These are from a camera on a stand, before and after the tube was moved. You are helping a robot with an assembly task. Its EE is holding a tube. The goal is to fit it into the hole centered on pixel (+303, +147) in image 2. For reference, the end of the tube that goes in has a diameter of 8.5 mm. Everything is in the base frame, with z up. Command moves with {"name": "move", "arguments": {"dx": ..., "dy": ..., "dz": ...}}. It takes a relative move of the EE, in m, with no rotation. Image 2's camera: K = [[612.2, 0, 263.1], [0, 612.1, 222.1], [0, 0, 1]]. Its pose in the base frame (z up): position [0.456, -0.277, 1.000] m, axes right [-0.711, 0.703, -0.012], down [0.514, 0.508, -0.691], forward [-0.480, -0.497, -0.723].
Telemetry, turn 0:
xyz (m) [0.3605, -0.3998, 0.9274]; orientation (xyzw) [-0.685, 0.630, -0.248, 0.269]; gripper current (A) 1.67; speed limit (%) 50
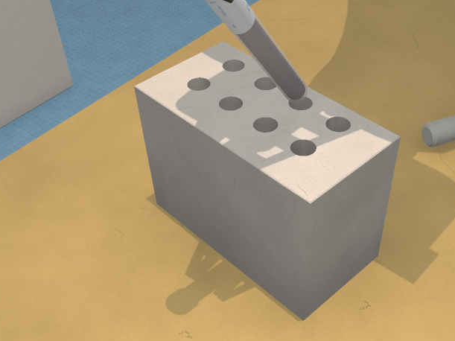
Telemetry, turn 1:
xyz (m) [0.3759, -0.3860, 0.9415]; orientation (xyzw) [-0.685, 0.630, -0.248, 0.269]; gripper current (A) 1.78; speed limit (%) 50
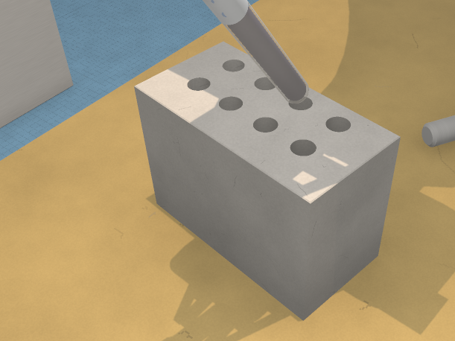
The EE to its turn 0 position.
{"name": "move", "arguments": {"dx": -0.0154, "dy": -0.0138, "dz": -0.0141}}
